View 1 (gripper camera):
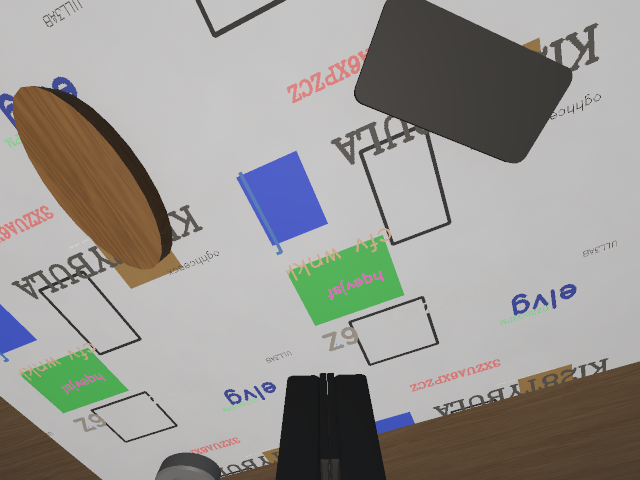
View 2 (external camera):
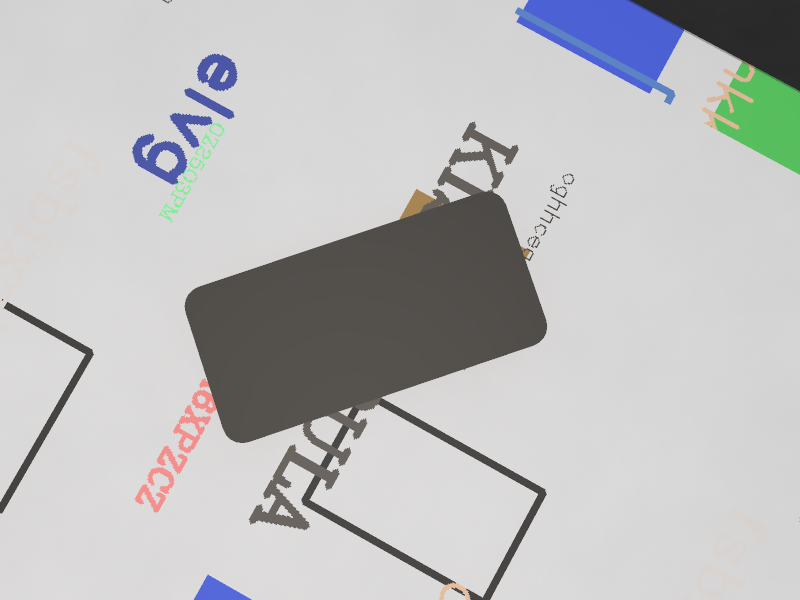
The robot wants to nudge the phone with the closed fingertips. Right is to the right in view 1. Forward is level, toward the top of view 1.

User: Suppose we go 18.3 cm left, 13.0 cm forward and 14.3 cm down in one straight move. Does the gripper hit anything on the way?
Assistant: No
